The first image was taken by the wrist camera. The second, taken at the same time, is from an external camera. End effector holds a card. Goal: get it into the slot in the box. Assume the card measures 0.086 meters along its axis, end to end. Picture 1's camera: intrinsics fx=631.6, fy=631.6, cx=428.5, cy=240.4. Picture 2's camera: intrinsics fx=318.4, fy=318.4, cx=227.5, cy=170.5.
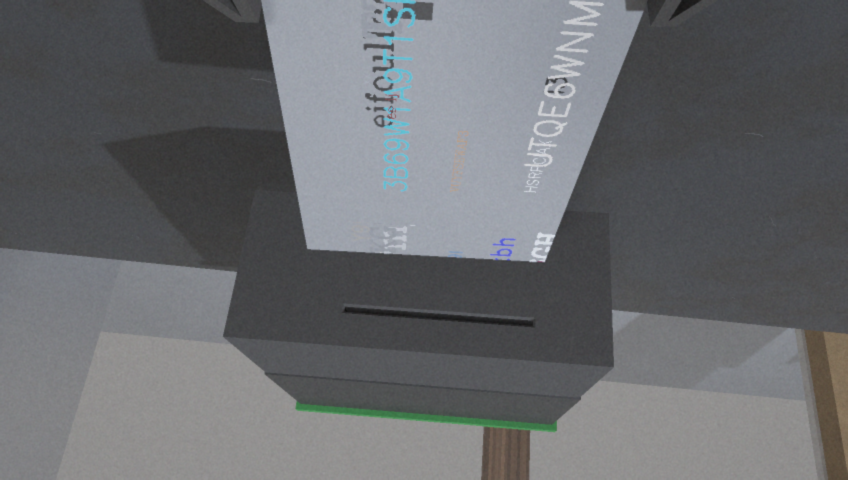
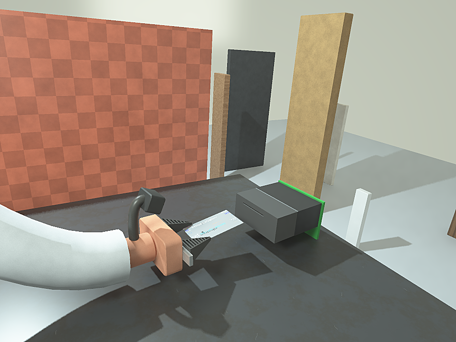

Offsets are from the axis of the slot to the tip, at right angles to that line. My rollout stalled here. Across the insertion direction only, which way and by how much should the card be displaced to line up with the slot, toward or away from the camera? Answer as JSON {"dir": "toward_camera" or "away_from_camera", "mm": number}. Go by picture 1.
{"dir": "toward_camera", "mm": 1.5}

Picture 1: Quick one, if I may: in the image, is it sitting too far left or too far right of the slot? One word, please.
left

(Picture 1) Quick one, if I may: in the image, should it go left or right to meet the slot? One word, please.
right

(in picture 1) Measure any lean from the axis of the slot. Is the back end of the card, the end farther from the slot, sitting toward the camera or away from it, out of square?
Away from it

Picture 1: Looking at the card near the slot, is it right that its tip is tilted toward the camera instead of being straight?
Yes

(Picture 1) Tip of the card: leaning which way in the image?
Left

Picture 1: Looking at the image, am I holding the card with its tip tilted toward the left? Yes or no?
Yes

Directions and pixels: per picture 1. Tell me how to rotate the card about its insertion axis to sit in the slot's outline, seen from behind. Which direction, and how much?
Clockwise, 3 degrees

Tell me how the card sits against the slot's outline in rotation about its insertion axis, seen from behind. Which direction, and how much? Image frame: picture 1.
Counterclockwise, 3 degrees
